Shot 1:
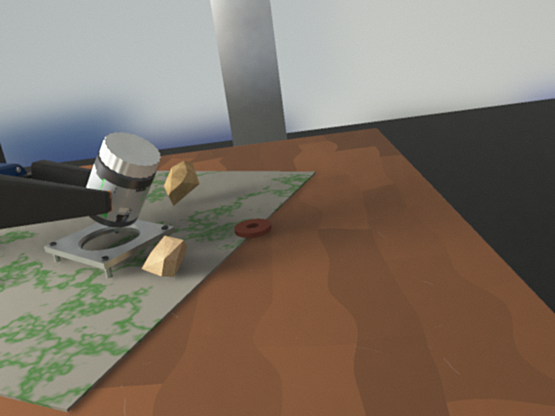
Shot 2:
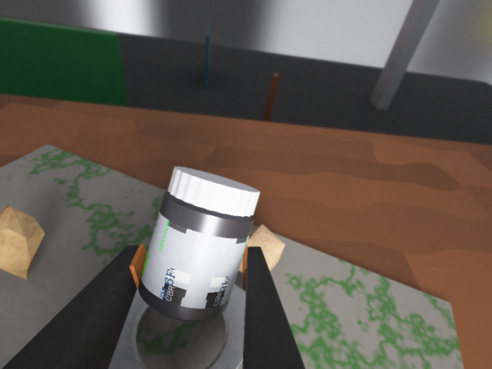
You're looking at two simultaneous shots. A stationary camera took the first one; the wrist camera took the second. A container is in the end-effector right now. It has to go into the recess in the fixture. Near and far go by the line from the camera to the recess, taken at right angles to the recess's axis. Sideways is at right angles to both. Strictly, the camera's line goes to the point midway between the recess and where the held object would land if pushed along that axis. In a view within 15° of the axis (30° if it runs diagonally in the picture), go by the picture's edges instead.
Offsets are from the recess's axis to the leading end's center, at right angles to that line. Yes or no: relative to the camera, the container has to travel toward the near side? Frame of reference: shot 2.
Yes

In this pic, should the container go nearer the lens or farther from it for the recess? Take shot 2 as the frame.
Nearer

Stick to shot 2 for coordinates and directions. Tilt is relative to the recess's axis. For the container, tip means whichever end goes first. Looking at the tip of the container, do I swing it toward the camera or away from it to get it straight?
Away

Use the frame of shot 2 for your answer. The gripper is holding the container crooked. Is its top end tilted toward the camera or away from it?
away

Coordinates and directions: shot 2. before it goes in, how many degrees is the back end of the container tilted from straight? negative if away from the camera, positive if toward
-31.7°

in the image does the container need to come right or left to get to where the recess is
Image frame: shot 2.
left

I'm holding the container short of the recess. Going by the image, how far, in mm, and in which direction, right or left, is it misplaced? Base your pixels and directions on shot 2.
1 mm, right

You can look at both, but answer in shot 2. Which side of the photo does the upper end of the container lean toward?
The right.

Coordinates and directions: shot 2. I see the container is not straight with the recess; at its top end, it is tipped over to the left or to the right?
It is tipped to the right.

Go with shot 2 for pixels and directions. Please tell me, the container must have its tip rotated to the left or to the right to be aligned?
To the right.
